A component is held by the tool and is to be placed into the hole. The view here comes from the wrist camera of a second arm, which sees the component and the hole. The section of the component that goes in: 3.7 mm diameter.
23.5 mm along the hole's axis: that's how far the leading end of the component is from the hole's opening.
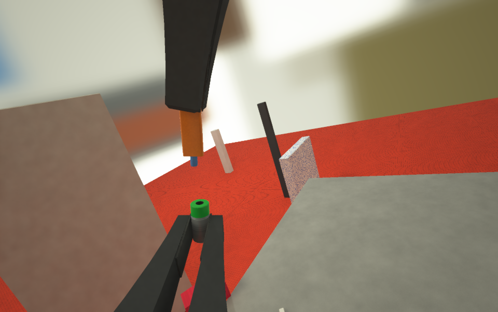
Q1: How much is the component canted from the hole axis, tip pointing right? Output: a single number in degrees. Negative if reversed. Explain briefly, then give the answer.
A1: Tip at [194, 165]
20 mm back along its center line: [191, 127]
If it were straight, that would be at [191, 127]
The difference has a component of 0.0 px left
At about 2.05 px/mm, that's 0.0 / 2.05 = 0.0 mm
Its back end leans asin(0.0 / 20) = 0° that way
=> 0
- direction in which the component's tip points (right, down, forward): [0.00, 0.96, 0.27]
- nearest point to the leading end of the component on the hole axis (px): [197, 163]
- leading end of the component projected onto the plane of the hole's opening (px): [197, 206]
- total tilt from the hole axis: 0 degrees
